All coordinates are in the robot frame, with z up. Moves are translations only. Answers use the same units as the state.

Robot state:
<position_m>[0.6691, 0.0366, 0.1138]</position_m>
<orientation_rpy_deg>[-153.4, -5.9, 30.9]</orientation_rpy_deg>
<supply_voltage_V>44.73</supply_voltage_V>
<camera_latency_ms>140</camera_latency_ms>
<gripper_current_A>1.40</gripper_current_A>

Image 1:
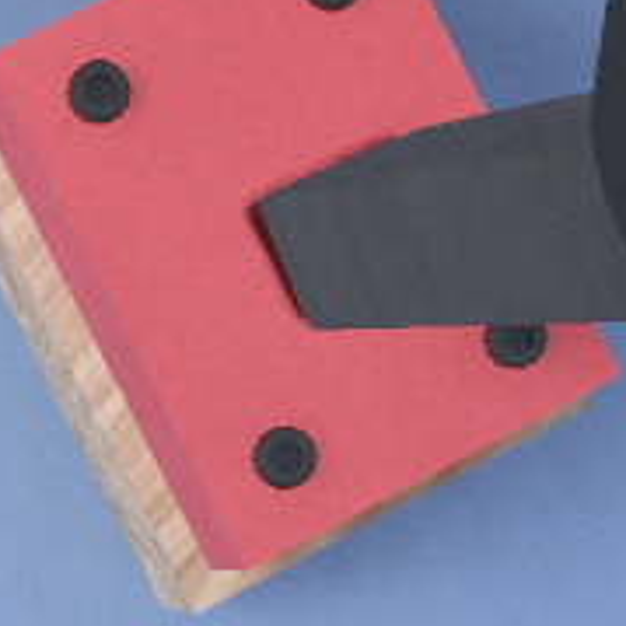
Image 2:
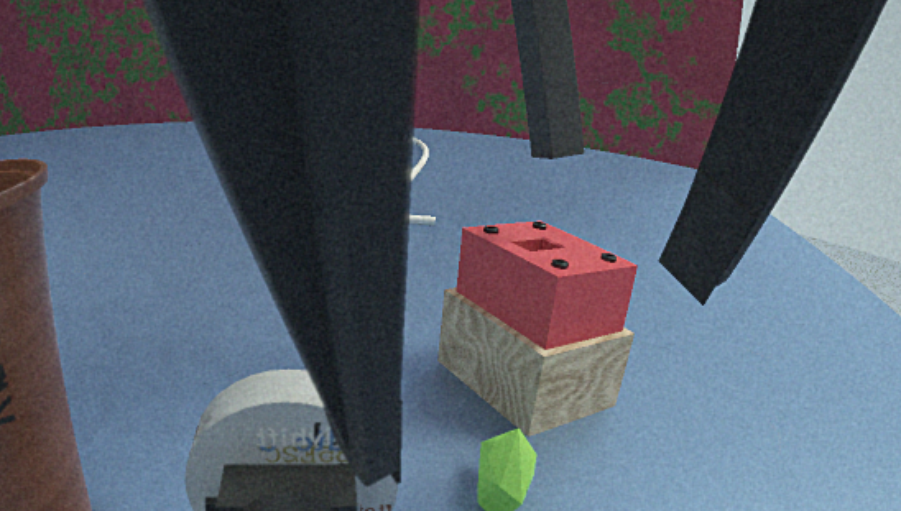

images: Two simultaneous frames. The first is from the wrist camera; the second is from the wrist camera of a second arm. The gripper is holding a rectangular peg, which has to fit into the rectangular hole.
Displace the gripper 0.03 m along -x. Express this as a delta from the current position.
[-0.0300, 0.0000, 0.0000]
